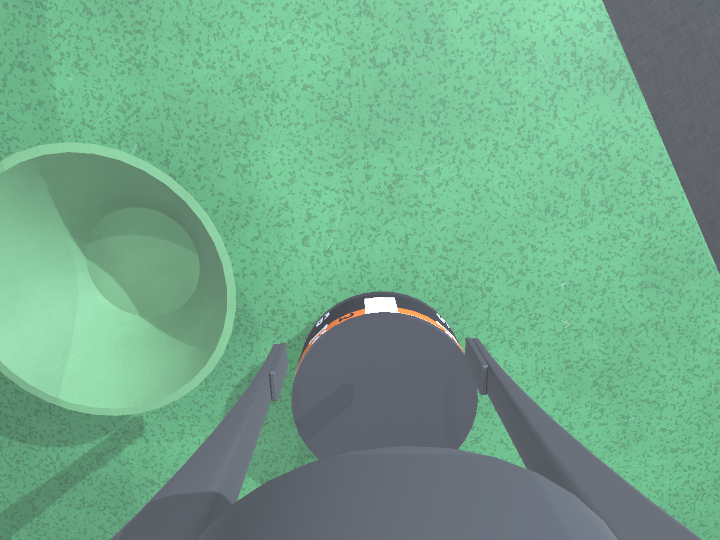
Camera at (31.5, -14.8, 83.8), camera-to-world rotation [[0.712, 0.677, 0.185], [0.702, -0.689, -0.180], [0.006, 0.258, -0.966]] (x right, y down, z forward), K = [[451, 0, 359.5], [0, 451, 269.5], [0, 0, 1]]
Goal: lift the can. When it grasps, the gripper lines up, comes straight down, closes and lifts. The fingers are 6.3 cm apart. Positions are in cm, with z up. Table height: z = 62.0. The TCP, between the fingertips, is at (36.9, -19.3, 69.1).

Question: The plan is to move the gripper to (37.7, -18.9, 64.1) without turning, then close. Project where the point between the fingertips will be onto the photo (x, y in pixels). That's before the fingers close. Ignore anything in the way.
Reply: (388, 312)

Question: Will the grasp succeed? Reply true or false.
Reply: false

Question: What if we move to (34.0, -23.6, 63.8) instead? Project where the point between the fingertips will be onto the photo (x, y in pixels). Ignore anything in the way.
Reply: (263, 326)

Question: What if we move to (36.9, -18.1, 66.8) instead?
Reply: (393, 308)

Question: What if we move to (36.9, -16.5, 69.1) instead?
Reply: (432, 300)
